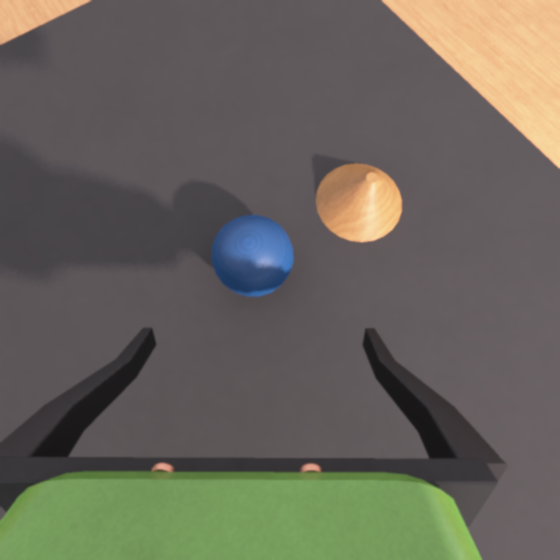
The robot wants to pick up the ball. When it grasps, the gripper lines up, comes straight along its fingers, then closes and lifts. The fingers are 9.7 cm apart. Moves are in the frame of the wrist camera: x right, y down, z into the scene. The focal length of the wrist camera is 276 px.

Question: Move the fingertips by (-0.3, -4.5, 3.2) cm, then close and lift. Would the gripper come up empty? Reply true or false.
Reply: false

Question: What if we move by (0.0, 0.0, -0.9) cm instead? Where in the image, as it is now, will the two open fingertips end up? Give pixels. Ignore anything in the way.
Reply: (145, 340) and (369, 341)

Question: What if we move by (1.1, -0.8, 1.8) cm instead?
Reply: (190, 314) and (373, 315)
